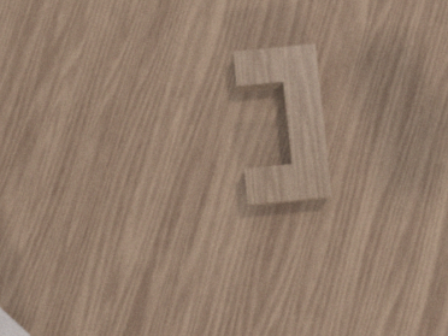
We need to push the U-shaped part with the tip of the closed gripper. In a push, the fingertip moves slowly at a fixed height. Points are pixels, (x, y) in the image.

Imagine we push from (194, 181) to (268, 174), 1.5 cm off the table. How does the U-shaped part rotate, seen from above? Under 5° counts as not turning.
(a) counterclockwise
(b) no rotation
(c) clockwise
a
